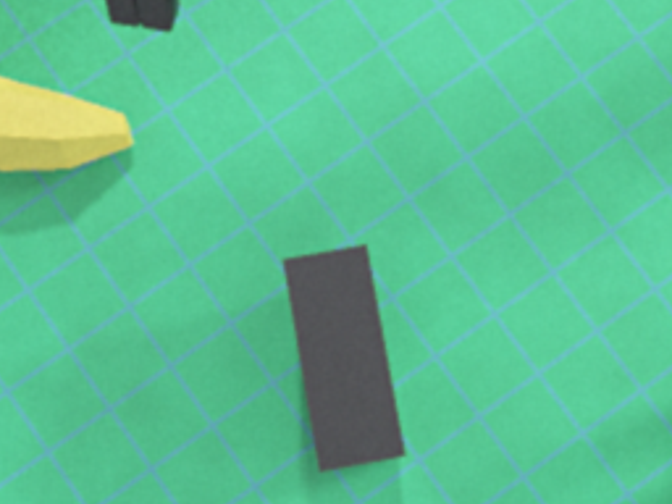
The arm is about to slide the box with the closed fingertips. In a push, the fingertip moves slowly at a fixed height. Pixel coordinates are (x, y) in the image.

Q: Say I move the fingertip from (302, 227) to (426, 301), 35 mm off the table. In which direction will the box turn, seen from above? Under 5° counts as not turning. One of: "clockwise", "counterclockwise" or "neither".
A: clockwise
